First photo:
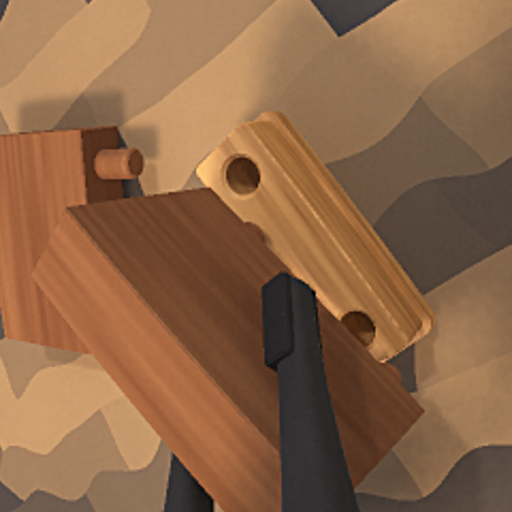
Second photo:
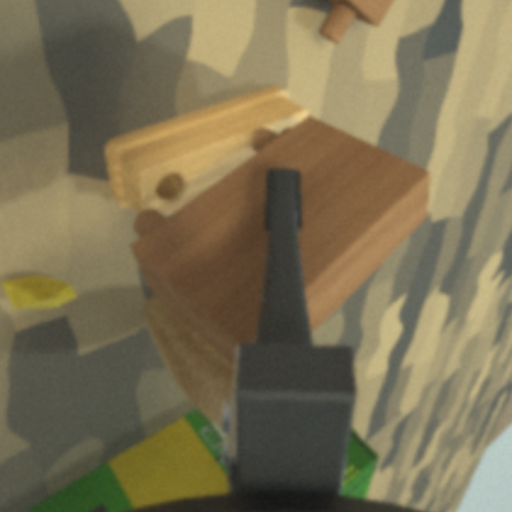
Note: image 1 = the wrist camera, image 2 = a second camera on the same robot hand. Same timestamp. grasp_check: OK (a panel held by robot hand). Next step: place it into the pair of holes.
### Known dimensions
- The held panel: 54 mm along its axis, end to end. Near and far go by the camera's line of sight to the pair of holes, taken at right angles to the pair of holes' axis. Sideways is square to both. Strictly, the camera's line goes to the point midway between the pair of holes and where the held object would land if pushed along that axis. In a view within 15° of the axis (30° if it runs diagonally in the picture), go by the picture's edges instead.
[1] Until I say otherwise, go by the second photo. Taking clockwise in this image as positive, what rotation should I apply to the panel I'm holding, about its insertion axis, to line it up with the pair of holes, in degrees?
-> +11.5°

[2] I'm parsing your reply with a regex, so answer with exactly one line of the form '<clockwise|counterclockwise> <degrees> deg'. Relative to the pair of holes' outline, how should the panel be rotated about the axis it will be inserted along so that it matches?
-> clockwise 11.5 deg

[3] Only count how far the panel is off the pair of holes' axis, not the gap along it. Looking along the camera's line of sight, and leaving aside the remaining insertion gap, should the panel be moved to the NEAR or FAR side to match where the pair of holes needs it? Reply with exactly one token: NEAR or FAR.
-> FAR

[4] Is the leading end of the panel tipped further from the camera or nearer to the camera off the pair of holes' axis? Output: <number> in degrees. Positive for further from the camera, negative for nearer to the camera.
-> -2.4

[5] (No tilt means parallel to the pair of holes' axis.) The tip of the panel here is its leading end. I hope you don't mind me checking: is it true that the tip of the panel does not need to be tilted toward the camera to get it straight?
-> Yes

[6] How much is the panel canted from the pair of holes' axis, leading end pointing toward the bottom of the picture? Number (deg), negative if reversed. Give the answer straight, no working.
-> 4.8

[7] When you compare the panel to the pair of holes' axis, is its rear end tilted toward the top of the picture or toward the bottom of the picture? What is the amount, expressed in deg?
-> 4.8 degrees up

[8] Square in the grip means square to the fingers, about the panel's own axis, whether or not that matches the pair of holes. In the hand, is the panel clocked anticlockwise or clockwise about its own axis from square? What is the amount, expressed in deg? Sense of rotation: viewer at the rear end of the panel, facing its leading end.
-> 11.4 degrees anticlockwise
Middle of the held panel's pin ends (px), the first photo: (316,307)
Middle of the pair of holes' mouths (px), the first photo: (297,253)
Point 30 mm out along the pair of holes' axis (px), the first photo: (232,288)
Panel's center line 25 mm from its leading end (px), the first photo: (257,337)
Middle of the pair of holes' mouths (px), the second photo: (233,163)
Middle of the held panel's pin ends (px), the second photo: (206,177)
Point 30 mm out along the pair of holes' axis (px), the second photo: (297,211)
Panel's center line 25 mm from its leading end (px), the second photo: (266,216)
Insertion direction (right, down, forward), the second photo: [-0.64, -0.44, 0.64]
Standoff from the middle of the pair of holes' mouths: 4 mm
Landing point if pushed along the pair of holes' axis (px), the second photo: (198,171)
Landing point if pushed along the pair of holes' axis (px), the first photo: (323,302)
